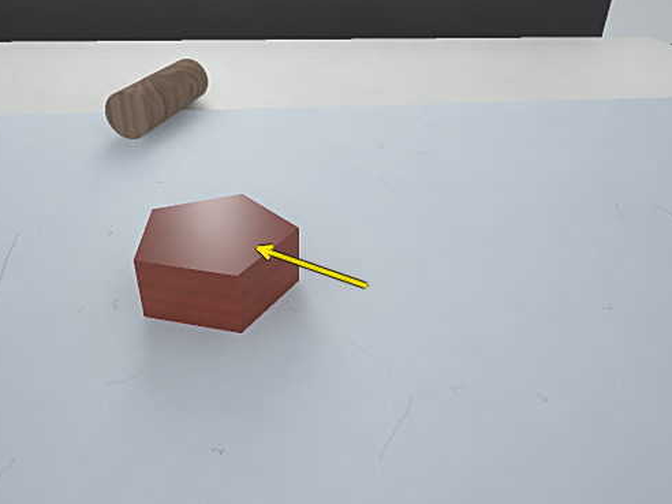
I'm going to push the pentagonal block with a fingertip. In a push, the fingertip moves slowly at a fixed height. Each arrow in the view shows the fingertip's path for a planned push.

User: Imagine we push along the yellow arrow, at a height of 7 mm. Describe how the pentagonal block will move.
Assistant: It slides, and turns counterclockwise by about 35° (seen from above).
